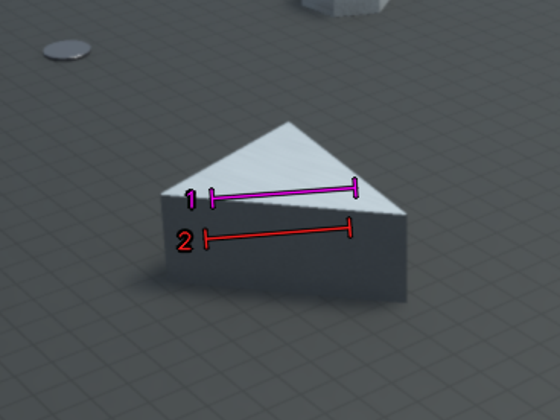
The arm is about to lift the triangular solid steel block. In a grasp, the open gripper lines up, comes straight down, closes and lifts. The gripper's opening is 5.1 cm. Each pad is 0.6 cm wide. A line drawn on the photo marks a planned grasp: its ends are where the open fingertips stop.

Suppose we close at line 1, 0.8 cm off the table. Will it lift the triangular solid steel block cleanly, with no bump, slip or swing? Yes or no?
No
